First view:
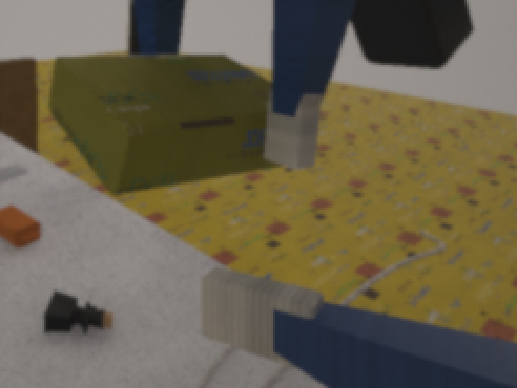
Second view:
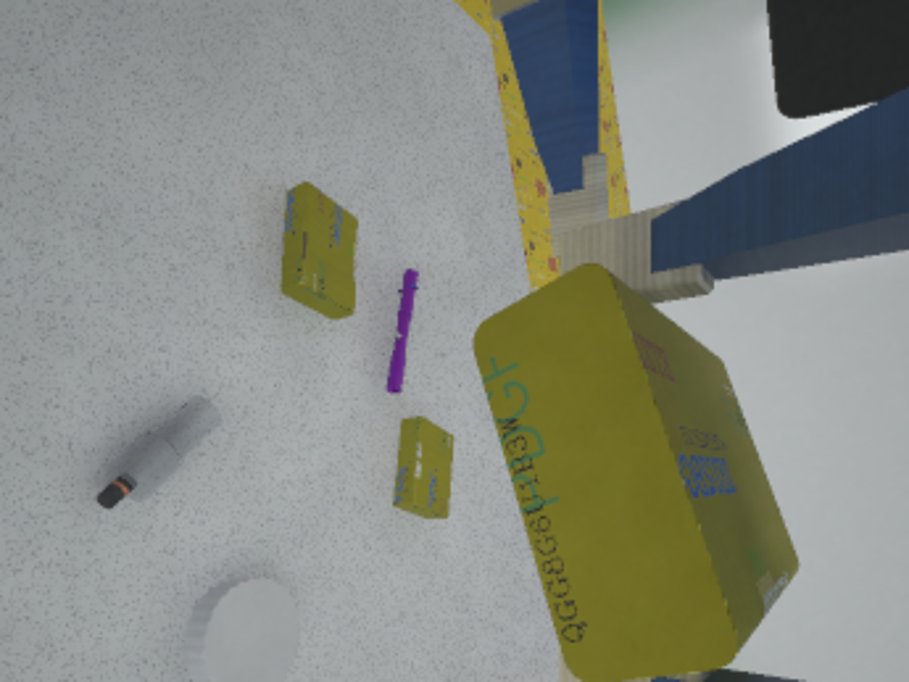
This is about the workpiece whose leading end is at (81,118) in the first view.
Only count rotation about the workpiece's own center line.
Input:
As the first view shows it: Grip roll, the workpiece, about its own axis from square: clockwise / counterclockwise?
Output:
clockwise
